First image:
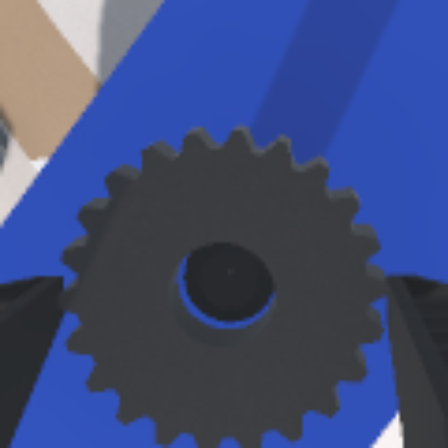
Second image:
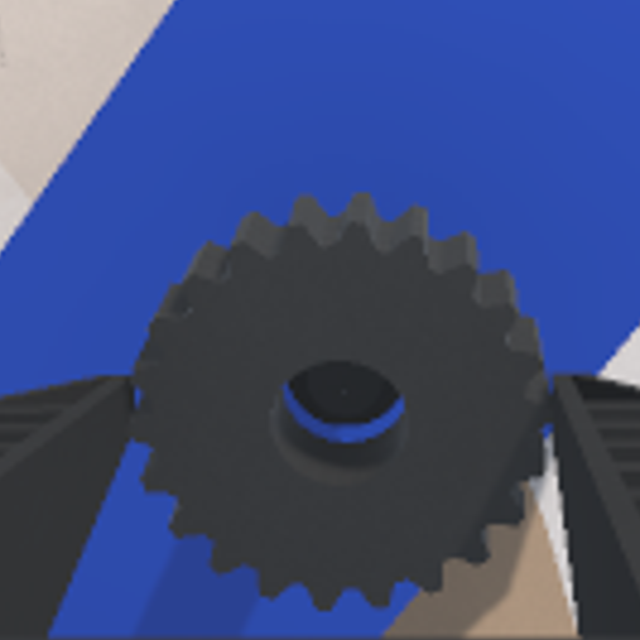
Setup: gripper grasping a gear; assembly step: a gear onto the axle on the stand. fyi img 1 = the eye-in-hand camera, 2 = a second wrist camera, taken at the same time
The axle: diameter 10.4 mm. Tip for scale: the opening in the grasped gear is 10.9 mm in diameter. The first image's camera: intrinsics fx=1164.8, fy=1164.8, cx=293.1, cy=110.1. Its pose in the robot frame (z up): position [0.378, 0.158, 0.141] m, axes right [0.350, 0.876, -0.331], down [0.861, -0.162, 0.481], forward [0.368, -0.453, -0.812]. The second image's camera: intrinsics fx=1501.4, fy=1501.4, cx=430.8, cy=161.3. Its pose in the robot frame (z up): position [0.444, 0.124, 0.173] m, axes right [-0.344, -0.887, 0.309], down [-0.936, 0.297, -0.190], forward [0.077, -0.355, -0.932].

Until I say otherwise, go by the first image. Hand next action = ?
It's lined up and straight, so push it straight on.
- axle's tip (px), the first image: (228, 280)
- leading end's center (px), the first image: (227, 279)
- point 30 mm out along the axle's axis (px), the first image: (204, 352)
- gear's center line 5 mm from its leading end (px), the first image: (224, 289)
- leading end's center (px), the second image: (345, 383)
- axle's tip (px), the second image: (344, 381)
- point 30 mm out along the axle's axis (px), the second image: (314, 567)
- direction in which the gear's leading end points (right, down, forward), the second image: [0.01, -0.27, 0.96]
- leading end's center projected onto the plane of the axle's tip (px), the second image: (346, 382)
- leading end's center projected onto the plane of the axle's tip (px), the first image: (227, 279)
